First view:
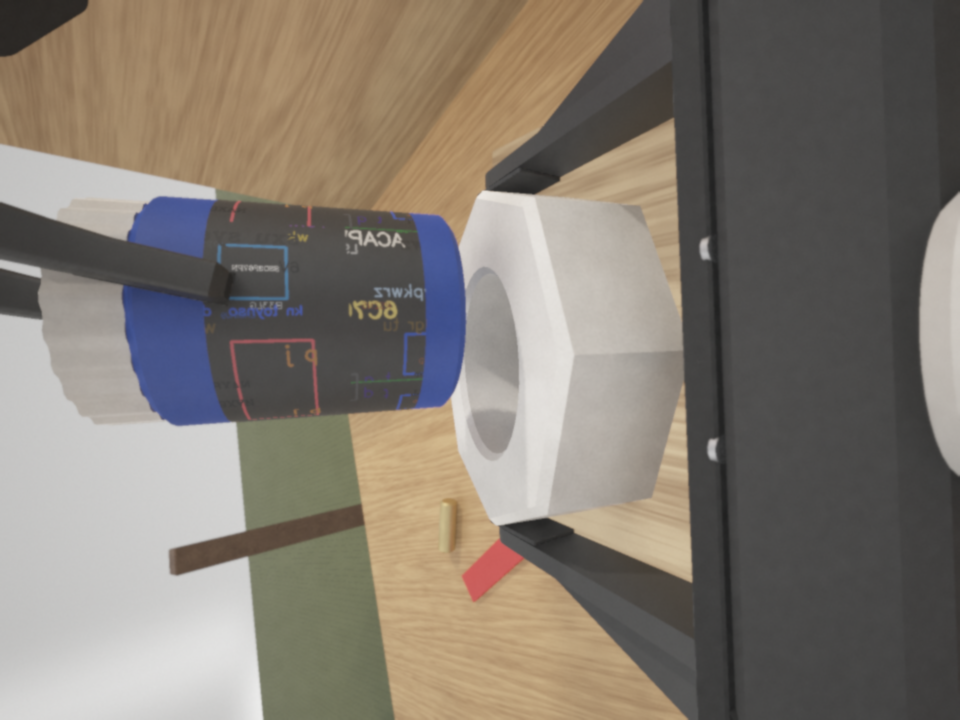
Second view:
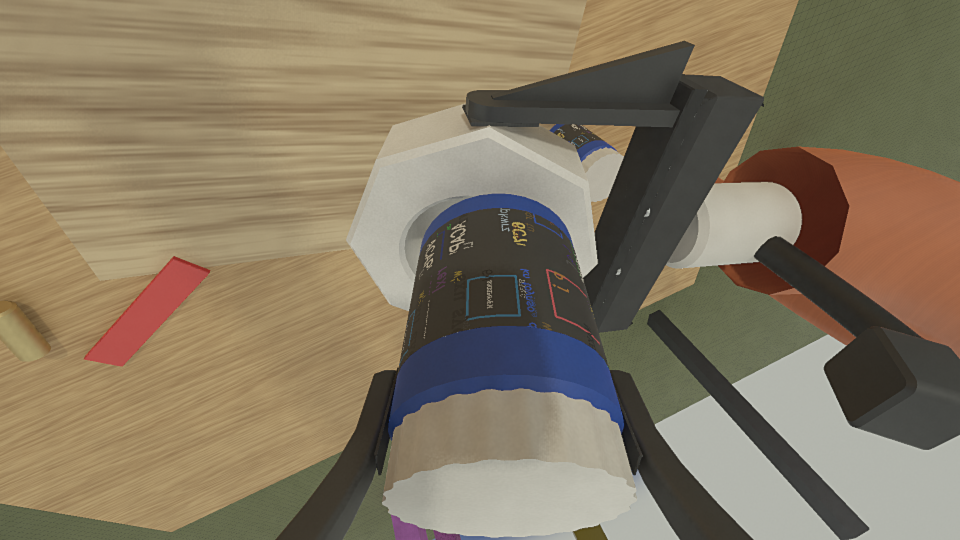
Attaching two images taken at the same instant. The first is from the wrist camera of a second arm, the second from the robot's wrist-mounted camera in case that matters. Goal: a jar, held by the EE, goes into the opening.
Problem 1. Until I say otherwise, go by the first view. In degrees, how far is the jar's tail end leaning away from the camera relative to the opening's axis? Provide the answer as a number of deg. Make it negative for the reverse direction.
-1
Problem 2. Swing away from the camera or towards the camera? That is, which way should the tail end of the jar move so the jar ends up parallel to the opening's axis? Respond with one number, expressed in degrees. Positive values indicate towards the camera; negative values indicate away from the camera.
-1
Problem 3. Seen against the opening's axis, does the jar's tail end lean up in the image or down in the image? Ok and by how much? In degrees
0 deg
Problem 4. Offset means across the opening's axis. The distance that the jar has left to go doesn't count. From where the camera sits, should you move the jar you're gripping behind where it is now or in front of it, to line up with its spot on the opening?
Behind
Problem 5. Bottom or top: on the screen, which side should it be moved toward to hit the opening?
bottom
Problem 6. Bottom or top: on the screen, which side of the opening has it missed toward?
top
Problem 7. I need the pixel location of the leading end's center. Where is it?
(440, 313)
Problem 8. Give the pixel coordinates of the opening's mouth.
(482, 363)
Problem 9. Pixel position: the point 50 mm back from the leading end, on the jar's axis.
(243, 314)
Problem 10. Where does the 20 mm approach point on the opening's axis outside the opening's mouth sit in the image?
(418, 366)
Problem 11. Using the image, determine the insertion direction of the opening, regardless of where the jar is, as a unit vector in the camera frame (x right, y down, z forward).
[0.95, -0.04, 0.30]
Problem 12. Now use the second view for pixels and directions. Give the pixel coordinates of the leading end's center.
(496, 255)
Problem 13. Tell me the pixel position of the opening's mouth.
(471, 258)
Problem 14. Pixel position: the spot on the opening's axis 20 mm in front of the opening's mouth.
(469, 294)
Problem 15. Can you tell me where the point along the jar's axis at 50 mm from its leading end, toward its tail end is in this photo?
(502, 382)
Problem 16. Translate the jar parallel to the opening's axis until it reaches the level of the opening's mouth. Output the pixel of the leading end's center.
(495, 231)
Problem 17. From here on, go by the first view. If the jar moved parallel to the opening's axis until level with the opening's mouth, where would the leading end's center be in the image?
(488, 312)
